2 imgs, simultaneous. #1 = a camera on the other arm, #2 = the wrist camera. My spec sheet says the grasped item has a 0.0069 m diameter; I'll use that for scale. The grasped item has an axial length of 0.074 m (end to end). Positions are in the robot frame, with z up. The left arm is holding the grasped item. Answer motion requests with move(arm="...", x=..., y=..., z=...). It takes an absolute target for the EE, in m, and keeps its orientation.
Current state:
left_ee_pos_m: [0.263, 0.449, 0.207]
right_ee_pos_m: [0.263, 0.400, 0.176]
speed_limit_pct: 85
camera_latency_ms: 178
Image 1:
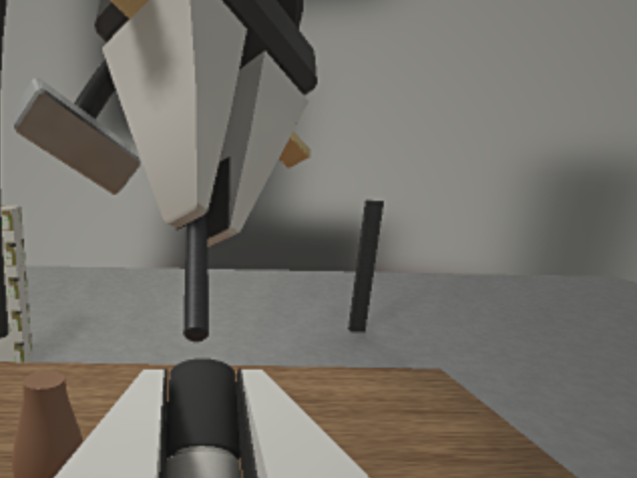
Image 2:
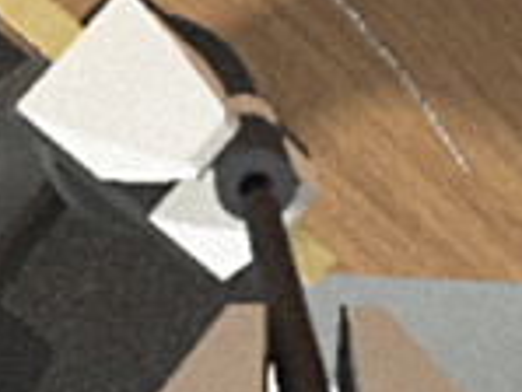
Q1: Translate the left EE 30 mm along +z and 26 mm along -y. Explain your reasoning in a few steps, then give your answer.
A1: Now at [0.263, 0.449, 0.207]
Move by [0.000, -0.026, 0.030]
x: 0.263 + 0.000 = 0.263
y: 0.449 - 0.026 = 0.423
z: 0.207 + 0.030 = 0.237
So: move(arm="left", x=0.263, y=0.423, z=0.237)
